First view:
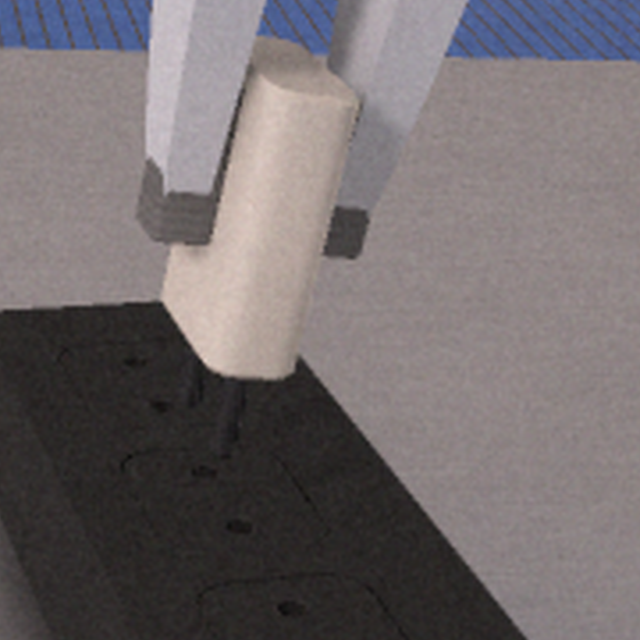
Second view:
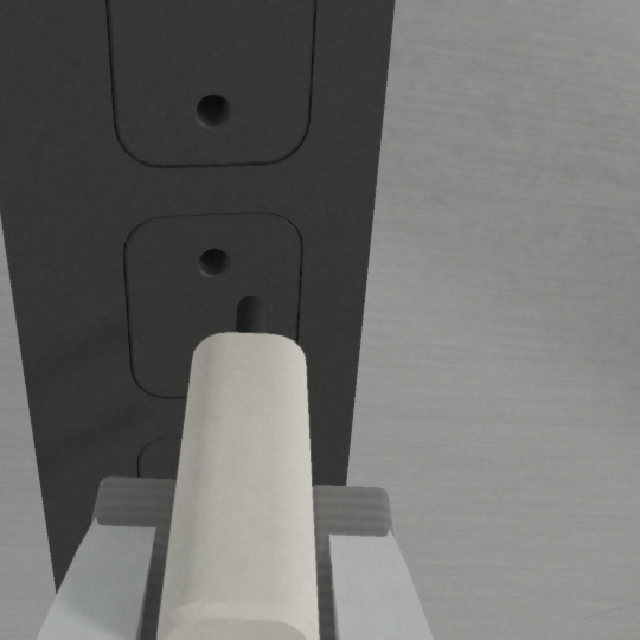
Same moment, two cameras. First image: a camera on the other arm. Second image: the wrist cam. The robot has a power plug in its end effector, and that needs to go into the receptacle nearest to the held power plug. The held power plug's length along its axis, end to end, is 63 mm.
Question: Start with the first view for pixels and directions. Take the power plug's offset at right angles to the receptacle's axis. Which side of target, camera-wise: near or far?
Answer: Near.

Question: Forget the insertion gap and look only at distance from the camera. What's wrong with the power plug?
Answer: Too close to the camera.

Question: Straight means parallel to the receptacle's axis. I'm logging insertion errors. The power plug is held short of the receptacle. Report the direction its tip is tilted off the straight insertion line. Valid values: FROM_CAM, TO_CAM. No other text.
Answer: TO_CAM

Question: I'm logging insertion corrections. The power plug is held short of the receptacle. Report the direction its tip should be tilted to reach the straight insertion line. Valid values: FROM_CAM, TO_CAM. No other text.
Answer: FROM_CAM

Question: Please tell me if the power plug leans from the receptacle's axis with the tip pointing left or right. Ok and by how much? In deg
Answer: 7 degrees left

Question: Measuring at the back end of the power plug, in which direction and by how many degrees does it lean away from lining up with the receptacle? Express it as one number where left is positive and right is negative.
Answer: -7°

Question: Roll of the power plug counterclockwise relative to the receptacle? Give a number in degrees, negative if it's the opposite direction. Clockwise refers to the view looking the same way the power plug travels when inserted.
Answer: -1
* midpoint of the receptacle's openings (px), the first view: (222, 497)
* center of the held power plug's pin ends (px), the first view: (203, 427)
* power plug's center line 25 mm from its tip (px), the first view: (235, 290)
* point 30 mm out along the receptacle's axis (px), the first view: (237, 338)
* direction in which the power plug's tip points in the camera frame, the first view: [-0.18, 0.88, 0.45]
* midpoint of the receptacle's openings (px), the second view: (214, 311)
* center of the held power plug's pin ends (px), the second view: (249, 357)
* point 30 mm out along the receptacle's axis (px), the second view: (231, 423)
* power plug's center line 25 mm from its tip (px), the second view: (245, 464)
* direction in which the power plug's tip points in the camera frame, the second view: [0.02, -0.55, 0.83]
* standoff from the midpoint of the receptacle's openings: 1.4 cm
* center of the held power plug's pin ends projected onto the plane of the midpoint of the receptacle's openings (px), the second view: (240, 310)
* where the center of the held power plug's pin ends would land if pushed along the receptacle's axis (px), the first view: (197, 499)
